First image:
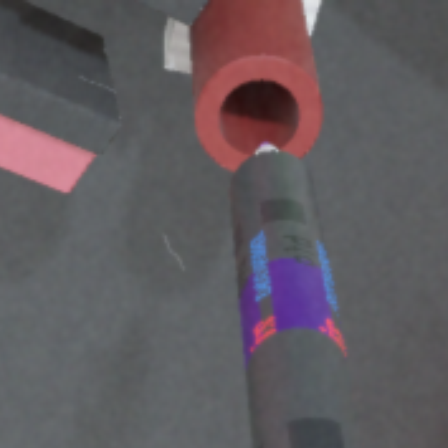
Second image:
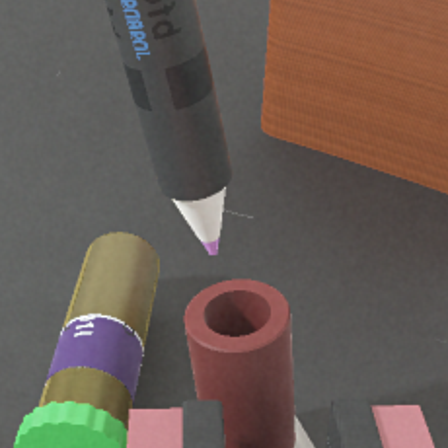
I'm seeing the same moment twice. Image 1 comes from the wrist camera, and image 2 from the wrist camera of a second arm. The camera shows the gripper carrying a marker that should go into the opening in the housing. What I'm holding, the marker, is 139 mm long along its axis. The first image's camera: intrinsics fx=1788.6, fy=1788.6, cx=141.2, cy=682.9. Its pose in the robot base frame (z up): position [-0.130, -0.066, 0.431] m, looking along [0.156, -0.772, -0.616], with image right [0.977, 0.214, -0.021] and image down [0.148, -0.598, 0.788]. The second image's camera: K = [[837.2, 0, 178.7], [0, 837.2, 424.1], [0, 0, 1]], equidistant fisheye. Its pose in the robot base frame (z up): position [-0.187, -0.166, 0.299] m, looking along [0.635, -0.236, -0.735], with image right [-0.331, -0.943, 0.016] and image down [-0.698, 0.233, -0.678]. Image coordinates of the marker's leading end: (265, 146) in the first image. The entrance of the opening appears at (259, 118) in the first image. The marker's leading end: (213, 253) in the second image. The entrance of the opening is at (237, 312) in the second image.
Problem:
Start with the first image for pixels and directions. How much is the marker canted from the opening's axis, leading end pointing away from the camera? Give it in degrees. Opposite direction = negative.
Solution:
6
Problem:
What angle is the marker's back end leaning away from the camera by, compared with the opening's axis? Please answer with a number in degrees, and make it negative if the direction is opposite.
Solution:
-6
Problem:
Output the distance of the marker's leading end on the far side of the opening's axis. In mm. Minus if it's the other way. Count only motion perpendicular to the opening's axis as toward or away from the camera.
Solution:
-3.2
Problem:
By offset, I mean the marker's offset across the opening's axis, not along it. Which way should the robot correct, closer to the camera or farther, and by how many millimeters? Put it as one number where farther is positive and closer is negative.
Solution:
+3.2 mm
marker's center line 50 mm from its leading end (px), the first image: (288, 309)
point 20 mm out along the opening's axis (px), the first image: (267, 184)
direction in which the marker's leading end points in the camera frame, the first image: [0.00, -0.61, 0.79]
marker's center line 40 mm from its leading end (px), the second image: (159, 34)
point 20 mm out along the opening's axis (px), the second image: (226, 220)
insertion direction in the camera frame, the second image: [0.13, 0.63, 0.76]
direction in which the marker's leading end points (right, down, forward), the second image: [0.20, 0.58, 0.79]
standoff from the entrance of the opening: 15.1 mm
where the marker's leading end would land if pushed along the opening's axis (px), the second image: (222, 321)
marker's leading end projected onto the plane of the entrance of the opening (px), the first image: (259, 97)
